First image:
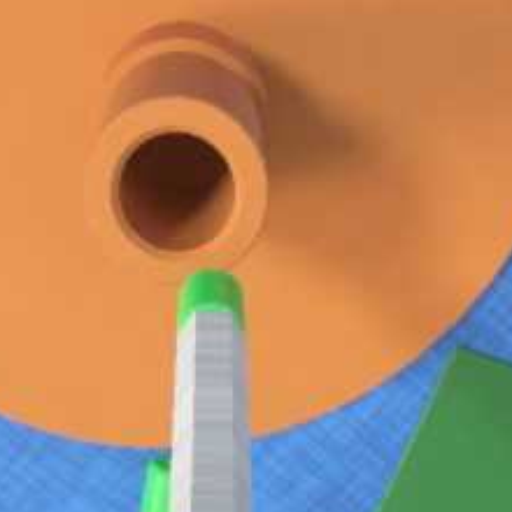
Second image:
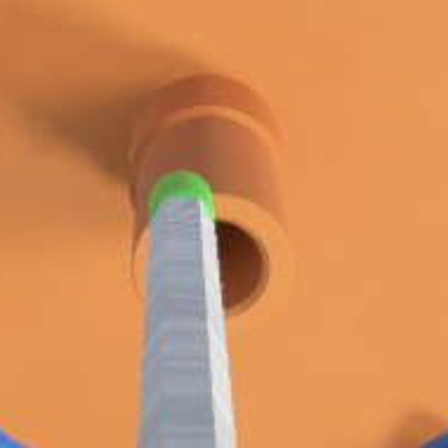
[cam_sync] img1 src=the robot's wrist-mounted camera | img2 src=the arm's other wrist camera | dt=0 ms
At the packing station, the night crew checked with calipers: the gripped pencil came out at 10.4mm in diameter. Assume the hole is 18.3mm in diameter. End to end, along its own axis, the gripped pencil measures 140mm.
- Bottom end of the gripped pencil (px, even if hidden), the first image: (211, 297)
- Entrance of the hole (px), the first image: (176, 195)
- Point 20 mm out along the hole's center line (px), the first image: (174, 231)
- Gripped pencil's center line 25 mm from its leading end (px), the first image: (211, 372)
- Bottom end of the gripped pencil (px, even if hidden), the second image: (181, 199)
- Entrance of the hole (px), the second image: (211, 269)
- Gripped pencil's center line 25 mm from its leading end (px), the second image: (182, 244)
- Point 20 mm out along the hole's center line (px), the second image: (214, 322)
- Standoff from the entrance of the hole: 4 mm
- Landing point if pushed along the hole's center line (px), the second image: (181, 191)
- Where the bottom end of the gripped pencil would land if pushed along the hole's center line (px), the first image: (211, 289)
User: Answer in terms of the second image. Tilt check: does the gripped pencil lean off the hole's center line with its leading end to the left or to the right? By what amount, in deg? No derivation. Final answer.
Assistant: 1° left
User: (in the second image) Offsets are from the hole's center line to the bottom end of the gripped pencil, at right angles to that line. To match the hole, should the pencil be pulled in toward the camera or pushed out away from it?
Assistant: Pushed out
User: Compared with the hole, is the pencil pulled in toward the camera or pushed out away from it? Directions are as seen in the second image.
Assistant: Pulled in
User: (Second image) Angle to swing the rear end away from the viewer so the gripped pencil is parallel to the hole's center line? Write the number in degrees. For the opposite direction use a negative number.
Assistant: 7
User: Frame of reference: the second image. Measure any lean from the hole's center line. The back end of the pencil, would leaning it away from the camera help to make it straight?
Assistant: Yes
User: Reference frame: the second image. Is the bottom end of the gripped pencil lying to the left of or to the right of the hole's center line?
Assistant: Left
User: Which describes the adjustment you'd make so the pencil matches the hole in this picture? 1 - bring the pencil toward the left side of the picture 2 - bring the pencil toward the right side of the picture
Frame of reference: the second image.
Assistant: 2
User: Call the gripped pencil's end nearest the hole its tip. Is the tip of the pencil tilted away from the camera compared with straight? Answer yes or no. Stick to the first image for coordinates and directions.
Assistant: no
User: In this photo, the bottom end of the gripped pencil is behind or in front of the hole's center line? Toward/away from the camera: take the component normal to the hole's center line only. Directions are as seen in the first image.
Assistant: Behind
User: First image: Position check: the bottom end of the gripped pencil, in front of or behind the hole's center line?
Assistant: Behind
